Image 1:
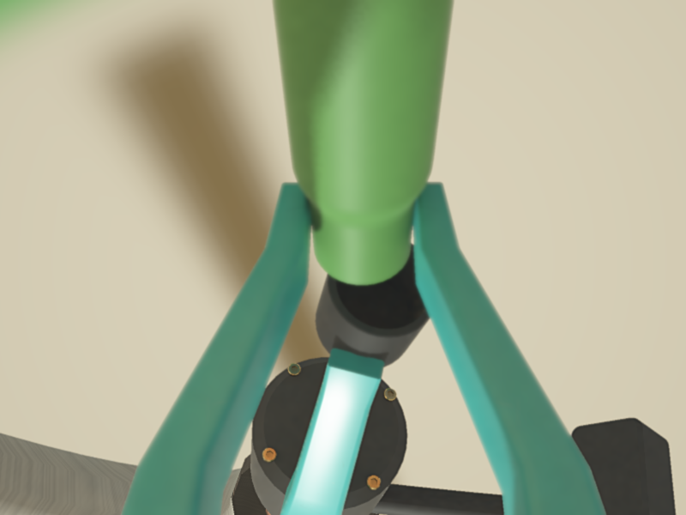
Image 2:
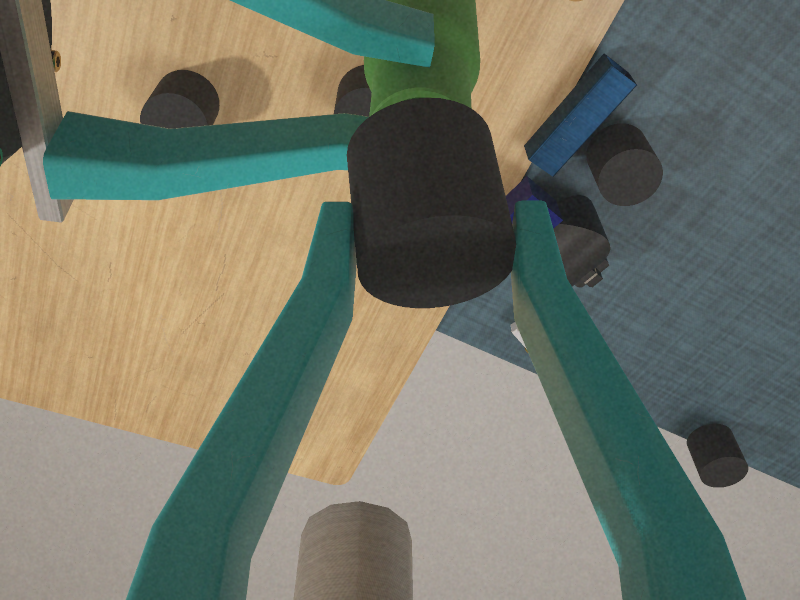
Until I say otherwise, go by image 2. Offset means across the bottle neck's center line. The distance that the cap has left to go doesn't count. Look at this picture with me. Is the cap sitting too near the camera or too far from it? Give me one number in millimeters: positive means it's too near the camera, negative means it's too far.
+5 mm
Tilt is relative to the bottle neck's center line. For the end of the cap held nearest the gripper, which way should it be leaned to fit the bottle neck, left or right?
left
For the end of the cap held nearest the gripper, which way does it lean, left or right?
right
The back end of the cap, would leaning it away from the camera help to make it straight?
No
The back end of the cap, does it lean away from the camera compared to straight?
Yes
